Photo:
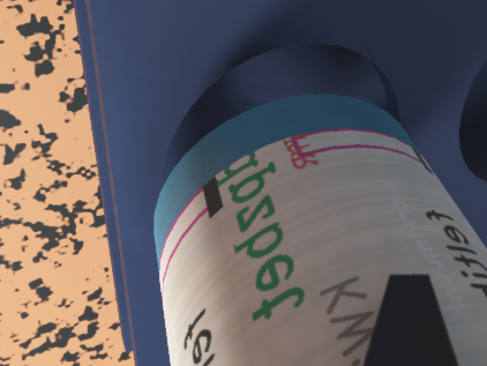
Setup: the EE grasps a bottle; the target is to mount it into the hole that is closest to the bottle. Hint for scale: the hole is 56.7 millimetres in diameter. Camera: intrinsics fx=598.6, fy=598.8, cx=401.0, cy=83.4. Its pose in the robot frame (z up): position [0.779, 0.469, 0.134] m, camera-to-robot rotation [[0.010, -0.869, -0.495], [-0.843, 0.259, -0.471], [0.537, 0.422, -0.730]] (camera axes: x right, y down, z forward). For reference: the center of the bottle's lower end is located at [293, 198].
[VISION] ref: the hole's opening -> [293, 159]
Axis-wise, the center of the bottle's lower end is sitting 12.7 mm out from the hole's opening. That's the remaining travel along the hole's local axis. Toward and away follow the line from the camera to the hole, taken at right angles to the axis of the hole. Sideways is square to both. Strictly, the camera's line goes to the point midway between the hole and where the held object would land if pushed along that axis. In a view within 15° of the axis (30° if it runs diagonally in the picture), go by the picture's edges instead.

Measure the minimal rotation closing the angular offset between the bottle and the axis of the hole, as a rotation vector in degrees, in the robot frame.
[9, 5, 0]
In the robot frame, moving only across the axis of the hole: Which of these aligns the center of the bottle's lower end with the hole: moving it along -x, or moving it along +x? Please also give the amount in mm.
-x, 1 mm
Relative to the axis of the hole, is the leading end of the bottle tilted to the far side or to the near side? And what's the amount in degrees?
Near side, 1°
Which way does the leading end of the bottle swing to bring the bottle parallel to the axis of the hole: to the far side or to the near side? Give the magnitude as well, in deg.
Far side, 1°
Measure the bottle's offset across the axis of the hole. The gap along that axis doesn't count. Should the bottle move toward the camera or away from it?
away
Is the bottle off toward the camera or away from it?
toward
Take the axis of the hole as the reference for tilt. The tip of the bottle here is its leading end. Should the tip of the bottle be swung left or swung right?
It should be swung left.
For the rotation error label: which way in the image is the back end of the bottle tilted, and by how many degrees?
Left, 10°
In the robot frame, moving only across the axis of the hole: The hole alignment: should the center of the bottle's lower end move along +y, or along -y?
-y
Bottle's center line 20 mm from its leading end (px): [322, 272]
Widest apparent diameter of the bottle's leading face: 250 px
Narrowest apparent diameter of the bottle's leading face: 171 px
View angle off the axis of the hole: 41°
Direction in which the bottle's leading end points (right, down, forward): [-0.40, -0.53, 0.75]
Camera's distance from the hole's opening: 13.8 cm
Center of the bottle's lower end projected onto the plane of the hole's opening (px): [270, 166]
